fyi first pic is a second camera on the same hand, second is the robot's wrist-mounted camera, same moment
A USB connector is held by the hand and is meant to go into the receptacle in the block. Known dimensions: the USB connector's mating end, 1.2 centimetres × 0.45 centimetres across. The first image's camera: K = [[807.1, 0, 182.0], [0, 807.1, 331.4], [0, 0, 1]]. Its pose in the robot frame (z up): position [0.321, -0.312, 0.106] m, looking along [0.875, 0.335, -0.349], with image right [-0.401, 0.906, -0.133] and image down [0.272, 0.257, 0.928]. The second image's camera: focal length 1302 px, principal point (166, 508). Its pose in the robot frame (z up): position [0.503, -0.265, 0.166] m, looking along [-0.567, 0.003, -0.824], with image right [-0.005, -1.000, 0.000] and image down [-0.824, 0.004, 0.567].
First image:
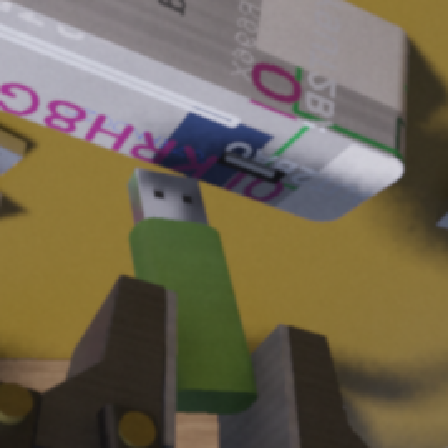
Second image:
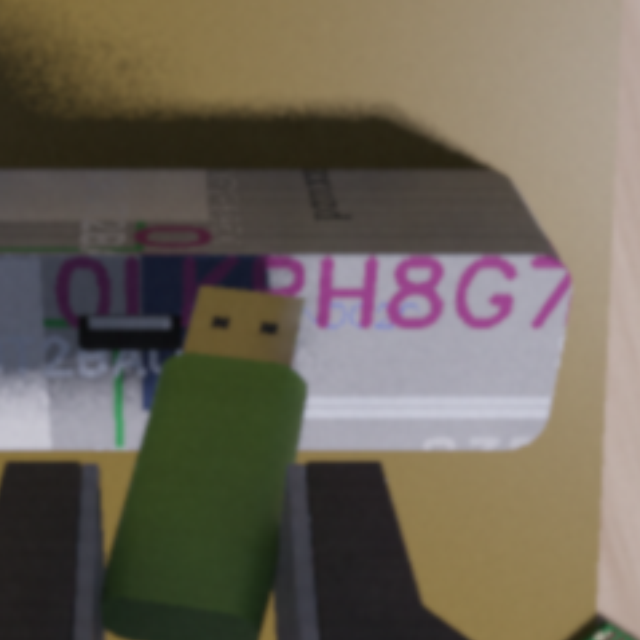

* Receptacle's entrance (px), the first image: (251, 168)
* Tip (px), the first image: (162, 181)
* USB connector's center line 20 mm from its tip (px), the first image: (182, 272)
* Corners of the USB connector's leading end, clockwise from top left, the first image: (135, 166), (198, 177), (188, 194), (126, 184)
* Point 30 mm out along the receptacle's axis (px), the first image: (232, 325)
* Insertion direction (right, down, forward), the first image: [0.13, -0.93, 0.35]
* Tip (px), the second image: (252, 305)
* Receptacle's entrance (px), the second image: (129, 332)
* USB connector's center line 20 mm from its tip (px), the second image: (222, 436)
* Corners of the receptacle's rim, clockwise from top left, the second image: (76, 314), (182, 314), (181, 350), (78, 350)
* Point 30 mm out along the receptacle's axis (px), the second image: (122, 471)
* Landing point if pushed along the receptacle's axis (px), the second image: (250, 286)
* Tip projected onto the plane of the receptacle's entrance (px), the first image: (166, 157)

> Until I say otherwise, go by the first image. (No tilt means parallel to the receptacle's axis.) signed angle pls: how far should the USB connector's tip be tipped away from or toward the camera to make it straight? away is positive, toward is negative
-12.0°

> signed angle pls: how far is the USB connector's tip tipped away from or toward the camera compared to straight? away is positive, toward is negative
+12.0°

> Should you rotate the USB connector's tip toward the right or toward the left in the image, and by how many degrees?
Toward the right, 16.9°

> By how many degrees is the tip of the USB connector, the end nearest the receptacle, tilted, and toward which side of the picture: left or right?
16.9° to the left

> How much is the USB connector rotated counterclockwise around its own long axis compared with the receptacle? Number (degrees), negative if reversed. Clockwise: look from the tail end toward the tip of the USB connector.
0.0
